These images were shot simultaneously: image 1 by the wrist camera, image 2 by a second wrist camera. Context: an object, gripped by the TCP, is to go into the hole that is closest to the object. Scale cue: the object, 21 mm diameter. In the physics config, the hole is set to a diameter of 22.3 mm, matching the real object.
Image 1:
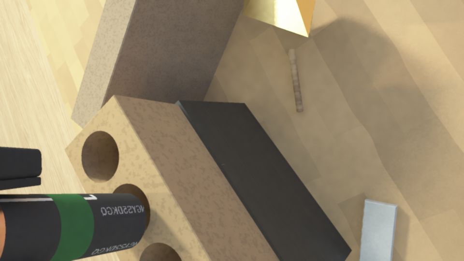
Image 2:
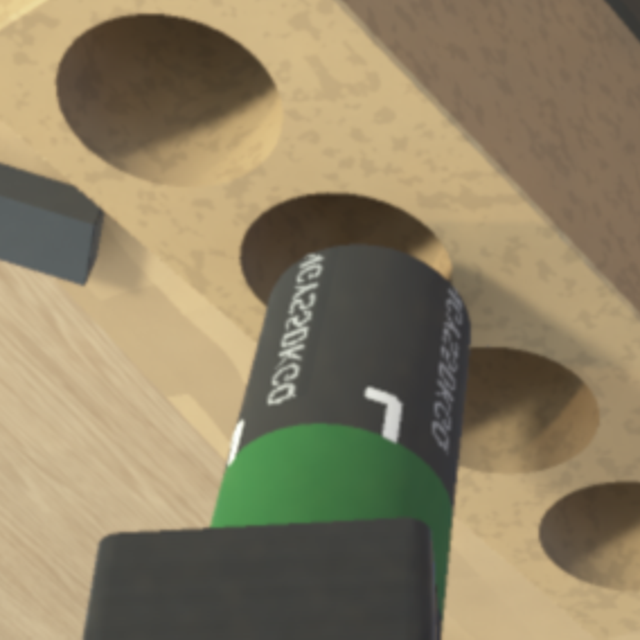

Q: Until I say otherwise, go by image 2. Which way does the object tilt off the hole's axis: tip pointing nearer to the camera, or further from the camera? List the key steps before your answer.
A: If it were straight, the object would be seen about 50° from end-on
It's seen about 42° from end-on
Its tail end leans 50 - 42 = 8° nearer to the camera, so its tip points further from the camera
=> further
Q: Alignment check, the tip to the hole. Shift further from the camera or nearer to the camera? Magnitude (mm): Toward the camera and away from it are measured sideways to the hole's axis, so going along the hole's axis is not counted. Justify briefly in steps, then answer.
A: Image 2: tip at (369, 322), hole at (345, 269)
Image 1: tip at (125, 220), hole at (128, 211)
Let g be the gap along the axis, d the offset away from image 2's camera, and s the offset to the right in image 2
s ≈ 3.3 mm
In image 2 it looks 4.9 mm out along the axis: 0.74 g + 0.67 d - 0.01 s = 4.9
In image 1 it looks 3.2 mm across the axis (down is positive): 0.92 d + 0.4 s = 3.2
Solving: g = 4.8 mm, d = 2.0 mm
=> nearer, 2.0 mm
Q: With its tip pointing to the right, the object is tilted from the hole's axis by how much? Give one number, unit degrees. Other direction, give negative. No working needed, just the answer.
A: 1
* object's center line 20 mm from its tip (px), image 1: (82, 225)
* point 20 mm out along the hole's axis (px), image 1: (87, 221)
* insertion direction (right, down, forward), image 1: [0.45, 0.03, 0.89]
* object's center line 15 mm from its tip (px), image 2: (349, 429)
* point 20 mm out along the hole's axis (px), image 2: (318, 426)
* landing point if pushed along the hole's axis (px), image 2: (374, 287)
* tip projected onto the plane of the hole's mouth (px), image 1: (134, 218)
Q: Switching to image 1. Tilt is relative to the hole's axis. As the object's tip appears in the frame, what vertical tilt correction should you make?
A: Tip tilted up
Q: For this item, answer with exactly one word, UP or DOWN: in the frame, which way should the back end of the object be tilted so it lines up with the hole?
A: DOWN
